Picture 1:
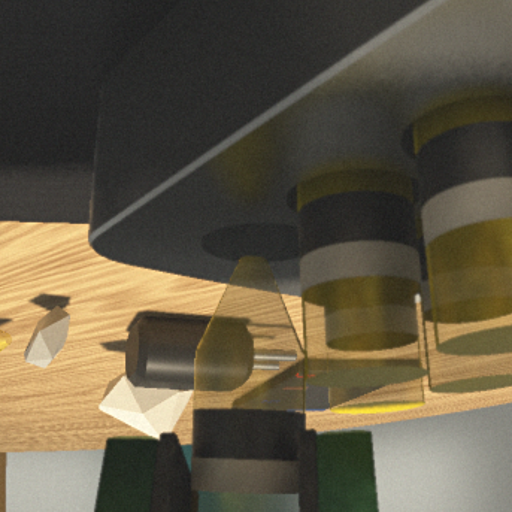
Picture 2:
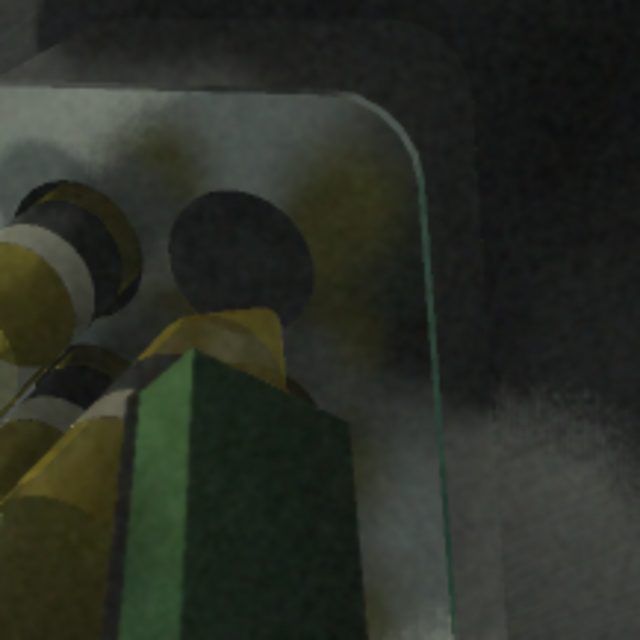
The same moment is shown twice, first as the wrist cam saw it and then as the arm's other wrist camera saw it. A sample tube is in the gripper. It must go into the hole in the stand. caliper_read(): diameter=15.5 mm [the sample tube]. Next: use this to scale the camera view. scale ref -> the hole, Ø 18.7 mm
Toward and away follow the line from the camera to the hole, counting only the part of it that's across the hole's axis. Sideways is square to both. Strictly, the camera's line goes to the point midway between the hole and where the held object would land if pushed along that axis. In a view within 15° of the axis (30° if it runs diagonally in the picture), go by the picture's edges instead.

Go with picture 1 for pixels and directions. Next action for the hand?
Swing the sample tube's tail end 3.1° right and 3.4° closer to the camera, pivoting on its tip. Move the sample tube 6.5 mm farther from the camera. Then guide it straight in.
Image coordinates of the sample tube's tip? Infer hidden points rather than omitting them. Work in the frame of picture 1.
(253, 259)
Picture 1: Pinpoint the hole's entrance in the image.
(260, 244)
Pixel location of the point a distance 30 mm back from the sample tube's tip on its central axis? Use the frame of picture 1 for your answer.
(248, 467)
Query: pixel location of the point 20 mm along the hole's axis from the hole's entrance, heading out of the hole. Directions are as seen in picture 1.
(263, 371)
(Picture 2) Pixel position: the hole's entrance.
(239, 263)
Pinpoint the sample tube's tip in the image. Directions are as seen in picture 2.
(265, 323)
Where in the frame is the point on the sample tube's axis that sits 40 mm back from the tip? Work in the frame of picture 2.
(86, 552)
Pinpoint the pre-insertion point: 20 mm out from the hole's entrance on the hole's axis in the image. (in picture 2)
(164, 357)
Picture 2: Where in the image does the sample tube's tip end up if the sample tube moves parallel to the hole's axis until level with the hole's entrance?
(279, 303)
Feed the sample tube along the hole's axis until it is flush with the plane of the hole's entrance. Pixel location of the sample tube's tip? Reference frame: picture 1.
(253, 229)
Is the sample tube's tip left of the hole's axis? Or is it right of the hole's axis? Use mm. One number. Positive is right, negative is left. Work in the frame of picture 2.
6.5
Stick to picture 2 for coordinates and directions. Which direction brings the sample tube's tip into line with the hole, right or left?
left
